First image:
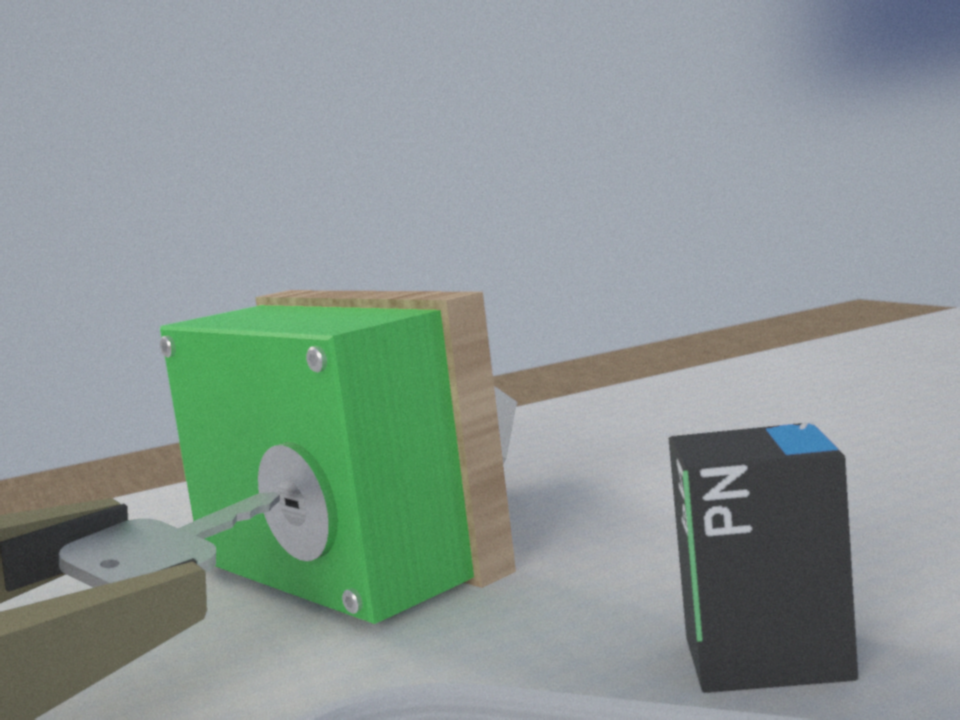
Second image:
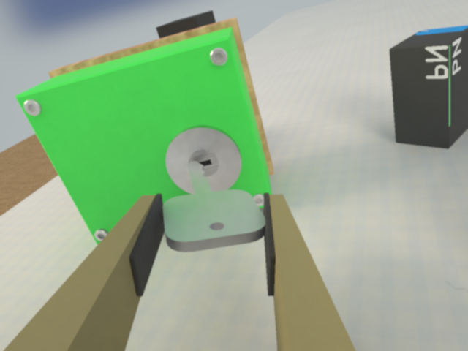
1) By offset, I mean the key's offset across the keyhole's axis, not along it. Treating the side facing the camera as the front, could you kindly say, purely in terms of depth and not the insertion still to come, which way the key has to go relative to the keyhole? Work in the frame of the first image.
Toward the front
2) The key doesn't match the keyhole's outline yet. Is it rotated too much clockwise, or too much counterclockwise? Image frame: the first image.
It's rotated too much clockwise.
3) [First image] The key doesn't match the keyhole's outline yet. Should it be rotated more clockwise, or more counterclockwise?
It should be rotated more counterclockwise.
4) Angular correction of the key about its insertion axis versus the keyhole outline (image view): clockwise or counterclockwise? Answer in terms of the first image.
counterclockwise
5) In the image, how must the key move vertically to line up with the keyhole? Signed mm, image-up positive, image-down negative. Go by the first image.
-2.8 mm
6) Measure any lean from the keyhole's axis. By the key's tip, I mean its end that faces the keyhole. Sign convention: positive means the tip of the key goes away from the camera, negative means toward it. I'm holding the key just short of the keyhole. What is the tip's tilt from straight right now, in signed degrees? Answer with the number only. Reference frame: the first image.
13.9
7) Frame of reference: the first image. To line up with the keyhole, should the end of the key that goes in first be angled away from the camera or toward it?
toward
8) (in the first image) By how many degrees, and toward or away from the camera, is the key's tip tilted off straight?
13.9 degrees, away from the camera.
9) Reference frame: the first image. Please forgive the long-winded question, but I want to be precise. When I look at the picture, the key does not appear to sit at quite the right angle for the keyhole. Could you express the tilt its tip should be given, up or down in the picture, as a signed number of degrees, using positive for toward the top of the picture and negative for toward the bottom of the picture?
-3.5°
